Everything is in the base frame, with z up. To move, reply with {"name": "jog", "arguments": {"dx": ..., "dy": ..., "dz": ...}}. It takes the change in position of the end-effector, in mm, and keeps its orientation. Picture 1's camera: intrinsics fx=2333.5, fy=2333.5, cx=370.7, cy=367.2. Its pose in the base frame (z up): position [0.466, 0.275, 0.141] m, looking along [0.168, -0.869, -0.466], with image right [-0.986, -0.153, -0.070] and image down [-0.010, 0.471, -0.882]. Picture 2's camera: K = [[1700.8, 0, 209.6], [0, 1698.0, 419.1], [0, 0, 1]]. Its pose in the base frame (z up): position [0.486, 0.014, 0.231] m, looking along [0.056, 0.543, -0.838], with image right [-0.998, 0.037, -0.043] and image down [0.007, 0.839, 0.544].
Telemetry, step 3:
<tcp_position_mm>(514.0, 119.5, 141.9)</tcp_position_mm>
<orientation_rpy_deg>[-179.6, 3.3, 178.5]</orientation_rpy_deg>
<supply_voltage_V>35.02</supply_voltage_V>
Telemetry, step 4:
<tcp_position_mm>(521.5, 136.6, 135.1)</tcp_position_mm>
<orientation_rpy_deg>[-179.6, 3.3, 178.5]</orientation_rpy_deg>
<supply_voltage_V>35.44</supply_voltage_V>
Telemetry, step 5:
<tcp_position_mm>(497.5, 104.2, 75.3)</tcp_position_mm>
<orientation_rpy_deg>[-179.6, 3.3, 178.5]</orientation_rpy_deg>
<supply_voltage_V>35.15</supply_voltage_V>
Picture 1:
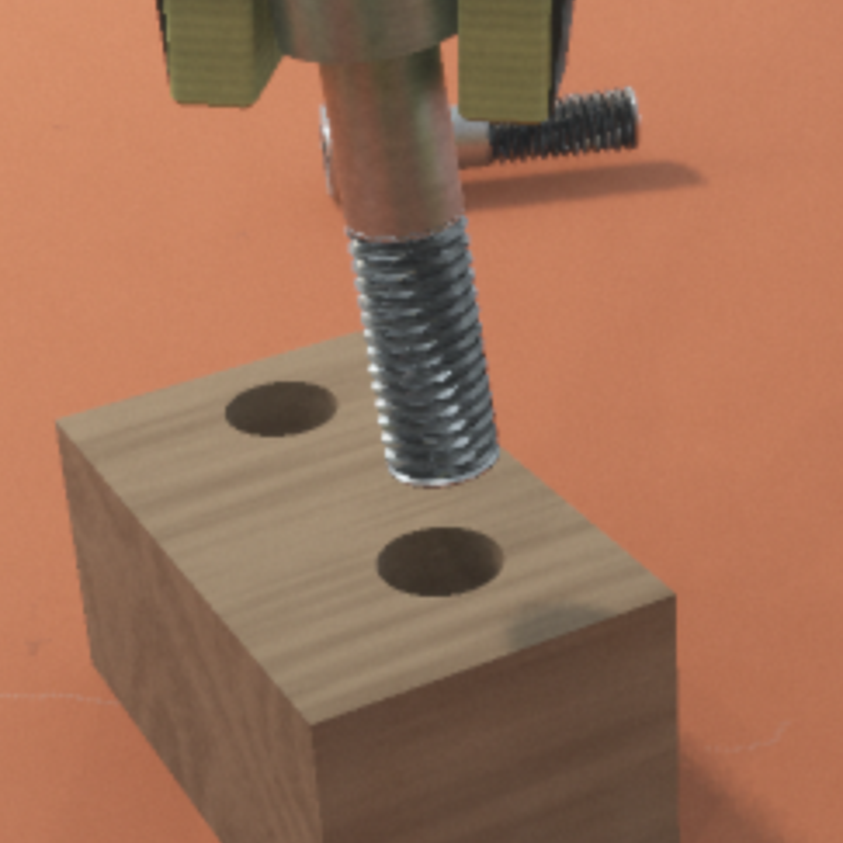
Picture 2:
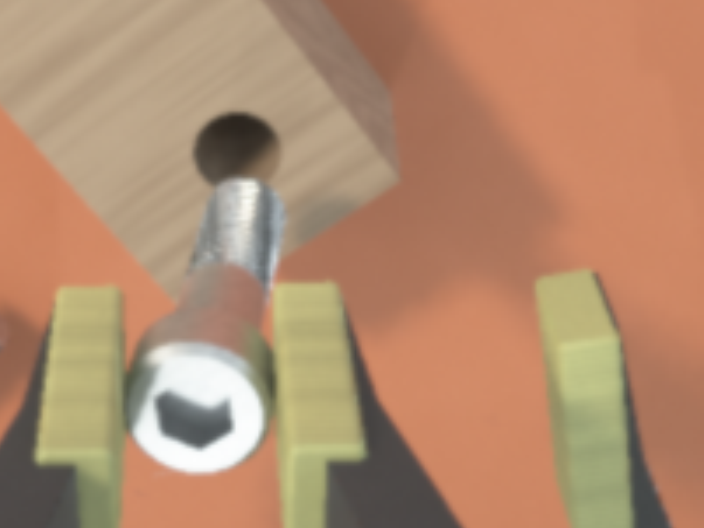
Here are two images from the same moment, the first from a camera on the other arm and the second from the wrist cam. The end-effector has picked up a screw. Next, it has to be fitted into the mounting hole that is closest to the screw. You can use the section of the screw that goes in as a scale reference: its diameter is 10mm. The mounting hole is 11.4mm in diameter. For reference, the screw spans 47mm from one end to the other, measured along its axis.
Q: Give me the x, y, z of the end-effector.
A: (497.5, 104.2, 75.3)

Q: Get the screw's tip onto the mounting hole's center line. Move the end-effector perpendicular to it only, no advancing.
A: {"name": "jog", "arguments": {"dx": 1.3, "dy": -2.7, "dz": 0.0}}

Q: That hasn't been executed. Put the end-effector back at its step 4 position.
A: {"name": "jog", "arguments": {"dx": 24.0, "dy": 32.4, "dz": 59.8}}

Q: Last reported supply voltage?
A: 35.15 V
